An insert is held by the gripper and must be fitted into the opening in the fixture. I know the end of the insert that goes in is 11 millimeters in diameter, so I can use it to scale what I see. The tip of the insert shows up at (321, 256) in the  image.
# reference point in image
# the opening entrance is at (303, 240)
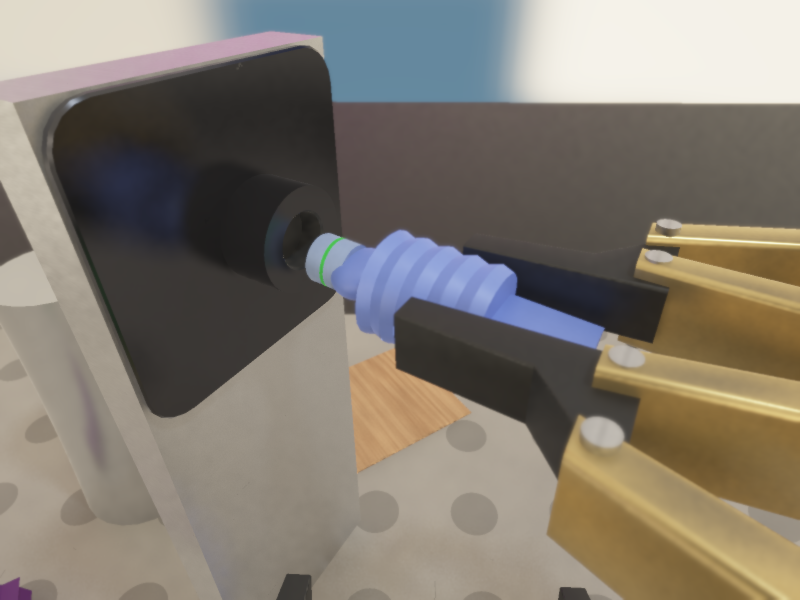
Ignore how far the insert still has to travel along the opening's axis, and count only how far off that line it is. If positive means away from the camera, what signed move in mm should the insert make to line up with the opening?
-2.7 mm
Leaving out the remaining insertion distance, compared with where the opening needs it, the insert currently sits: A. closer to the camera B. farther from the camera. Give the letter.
B
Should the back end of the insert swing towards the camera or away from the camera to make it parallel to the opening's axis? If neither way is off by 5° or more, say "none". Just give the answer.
none
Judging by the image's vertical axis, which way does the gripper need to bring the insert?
Up
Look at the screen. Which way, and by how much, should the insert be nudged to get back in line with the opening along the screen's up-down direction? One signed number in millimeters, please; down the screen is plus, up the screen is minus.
-2.2 mm
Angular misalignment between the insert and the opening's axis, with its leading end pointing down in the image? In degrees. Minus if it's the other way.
-3
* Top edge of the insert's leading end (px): (329, 234)
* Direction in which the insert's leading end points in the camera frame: [-0.85, -0.35, 0.39]
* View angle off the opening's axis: 53°
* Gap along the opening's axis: 3.6 mm
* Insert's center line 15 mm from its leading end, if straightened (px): (378, 275)
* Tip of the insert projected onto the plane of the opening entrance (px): (308, 252)
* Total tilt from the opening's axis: 4°
